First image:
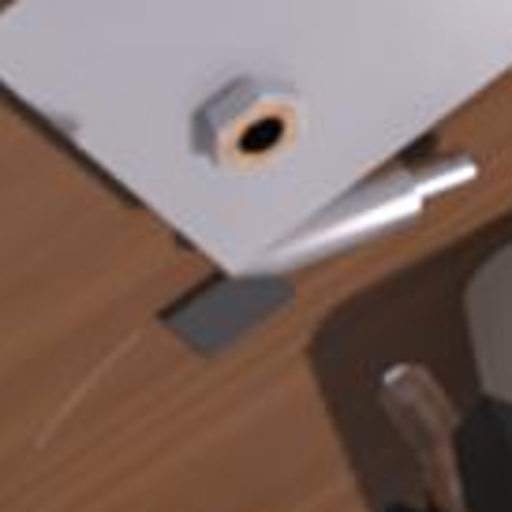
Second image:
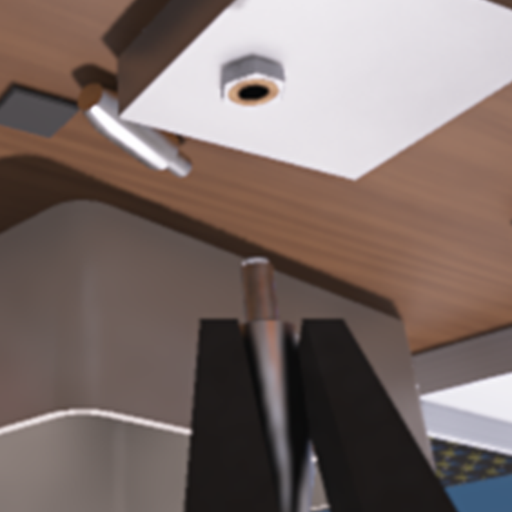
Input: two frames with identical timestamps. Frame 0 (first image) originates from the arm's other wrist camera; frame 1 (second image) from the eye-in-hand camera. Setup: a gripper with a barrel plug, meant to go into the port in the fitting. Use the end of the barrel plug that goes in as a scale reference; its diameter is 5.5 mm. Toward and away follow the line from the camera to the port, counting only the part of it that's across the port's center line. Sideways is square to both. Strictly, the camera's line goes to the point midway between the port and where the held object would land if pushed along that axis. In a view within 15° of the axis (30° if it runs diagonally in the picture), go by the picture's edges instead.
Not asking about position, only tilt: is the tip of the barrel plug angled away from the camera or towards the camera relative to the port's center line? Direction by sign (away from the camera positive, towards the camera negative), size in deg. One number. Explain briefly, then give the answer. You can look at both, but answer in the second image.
Tip at [255, 262]
30 mm back along its center line: [277, 456]
If it were straight, that would be at [278, 453]
The difference has a component of 3.3 px away from the camera
At about 1.4 px/mm, that's 3.3 / 1.4 = 2.4 mm
Its back end leans asin(2.4 / 30) = 5° that way, so its tip points towards the camera
Answer: -5
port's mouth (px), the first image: [261, 135]
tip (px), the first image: [397, 378]
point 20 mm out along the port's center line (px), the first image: [343, 262]
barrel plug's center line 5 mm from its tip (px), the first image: [425, 416]
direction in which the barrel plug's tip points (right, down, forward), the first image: [-0.46, -0.62, 0.64]
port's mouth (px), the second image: [253, 92]
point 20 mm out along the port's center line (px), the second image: [266, 188]
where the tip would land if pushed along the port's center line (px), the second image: [235, 96]
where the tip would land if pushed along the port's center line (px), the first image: [256, 157]
